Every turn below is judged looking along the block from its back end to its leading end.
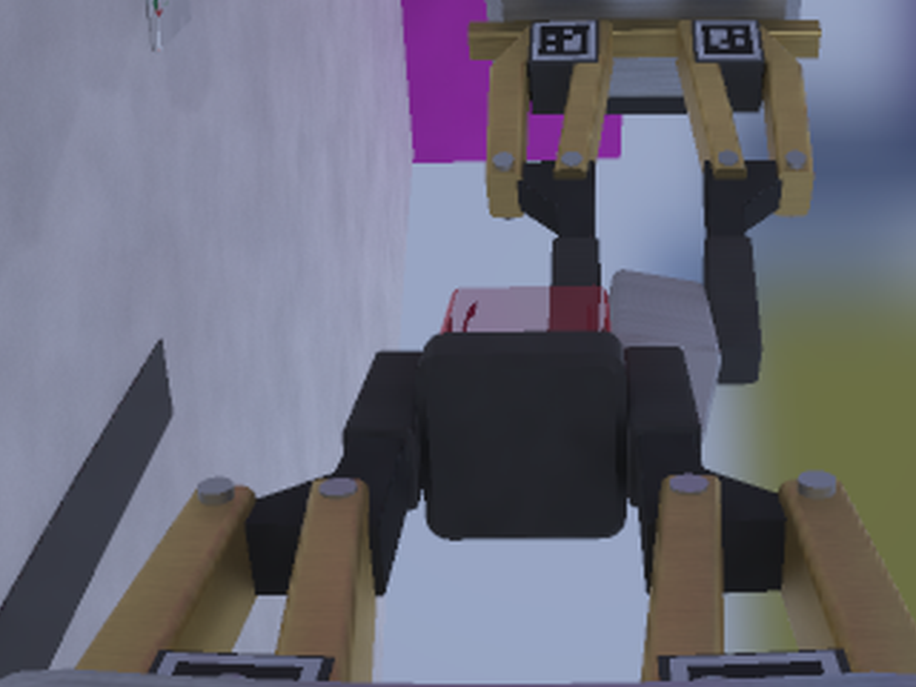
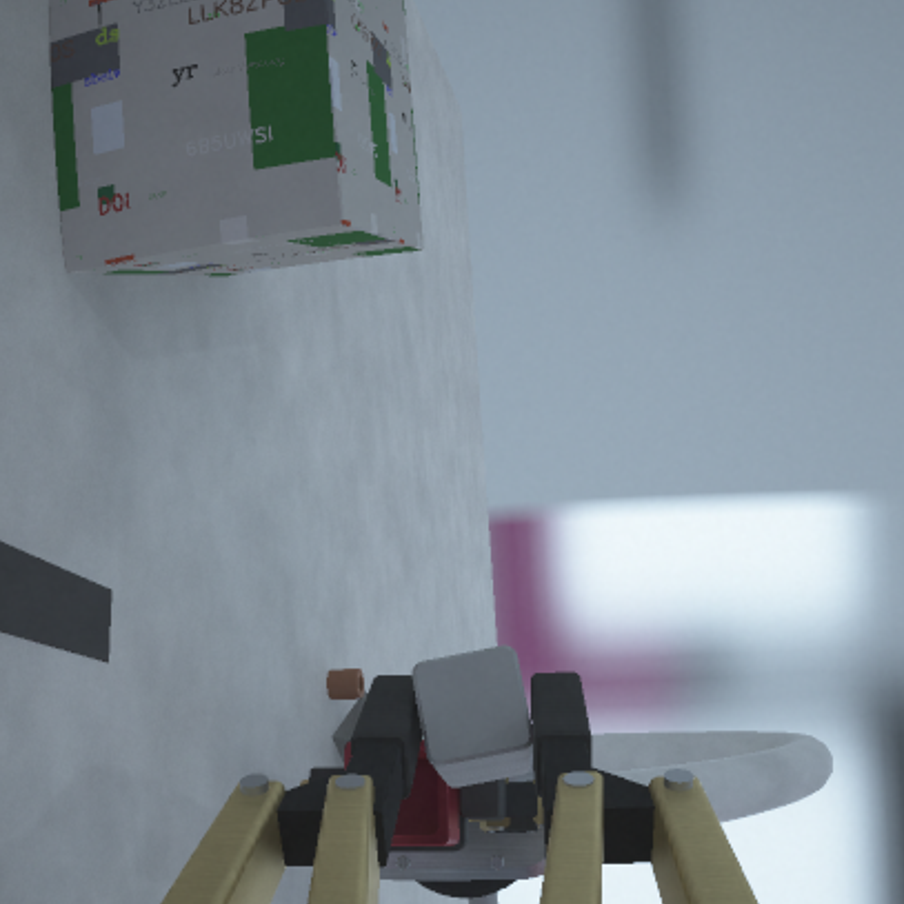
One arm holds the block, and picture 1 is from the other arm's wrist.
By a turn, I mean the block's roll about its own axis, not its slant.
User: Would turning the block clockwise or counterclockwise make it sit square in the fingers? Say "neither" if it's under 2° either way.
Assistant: clockwise
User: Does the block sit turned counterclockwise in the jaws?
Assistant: yes
